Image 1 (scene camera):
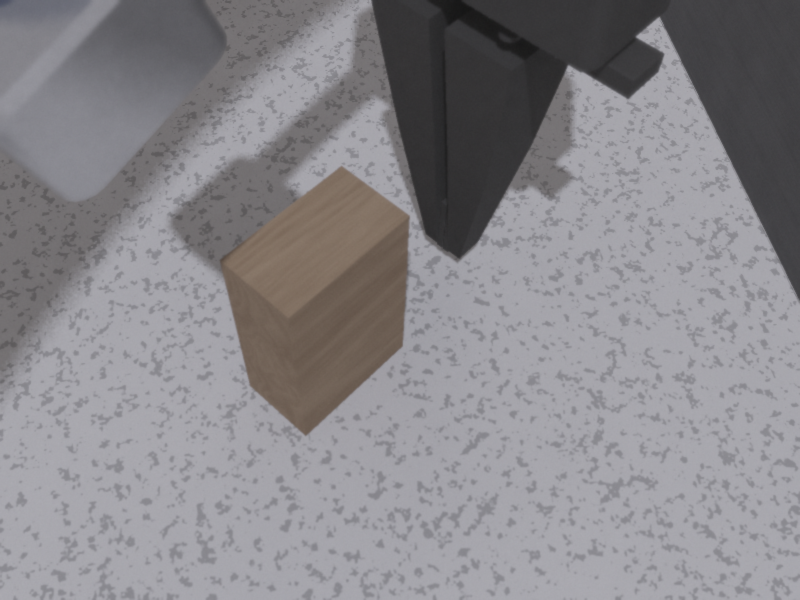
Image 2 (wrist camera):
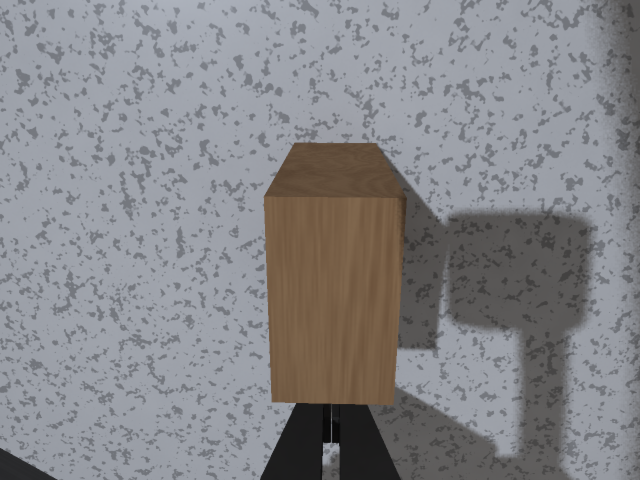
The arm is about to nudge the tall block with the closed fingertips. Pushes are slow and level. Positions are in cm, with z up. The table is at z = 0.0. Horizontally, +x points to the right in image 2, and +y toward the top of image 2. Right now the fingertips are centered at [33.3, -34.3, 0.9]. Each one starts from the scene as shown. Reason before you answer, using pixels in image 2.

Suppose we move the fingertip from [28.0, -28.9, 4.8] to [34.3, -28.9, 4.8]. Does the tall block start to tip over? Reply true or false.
Center of mass: [334, 247]
Path: [85, 276] to [380, 280]
The push is 4.8 cm up, and the edge of the base is 1.2 cm past the center of mass.
Tipping takes table friction over about 0.2, and most tables have more.
Answer: true

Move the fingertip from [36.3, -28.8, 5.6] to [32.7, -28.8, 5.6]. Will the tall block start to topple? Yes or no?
Center of mass: [334, 247]
Path: [490, 293] to [301, 290]
The push is 5.6 cm up, and the edge of the base is 1.2 cm past the center of mass.
Tipping takes table friction over about 0.2, and most tables have more.
Answer: Yes
